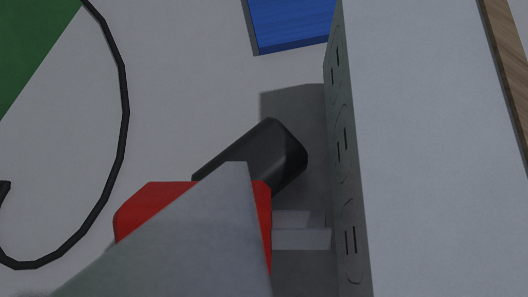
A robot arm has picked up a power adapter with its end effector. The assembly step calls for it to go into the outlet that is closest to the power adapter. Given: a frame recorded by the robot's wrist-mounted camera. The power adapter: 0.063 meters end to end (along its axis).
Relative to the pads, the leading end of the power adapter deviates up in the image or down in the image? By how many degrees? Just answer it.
Up, 2°

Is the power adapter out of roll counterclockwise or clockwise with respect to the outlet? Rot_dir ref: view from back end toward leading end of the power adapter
Clockwise

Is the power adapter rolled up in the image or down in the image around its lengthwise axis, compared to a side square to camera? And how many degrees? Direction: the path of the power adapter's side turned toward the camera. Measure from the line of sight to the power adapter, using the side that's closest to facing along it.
Down, 27°

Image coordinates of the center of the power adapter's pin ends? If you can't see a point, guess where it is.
x=328, y=228

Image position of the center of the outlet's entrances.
x=350, y=241

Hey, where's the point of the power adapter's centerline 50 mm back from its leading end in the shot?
x=171, y=229

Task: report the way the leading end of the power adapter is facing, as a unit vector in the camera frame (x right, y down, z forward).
[1.00, -0.02, -0.05]

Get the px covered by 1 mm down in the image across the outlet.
3.4

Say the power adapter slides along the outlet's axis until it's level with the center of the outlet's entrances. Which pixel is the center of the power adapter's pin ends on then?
x=349, y=228
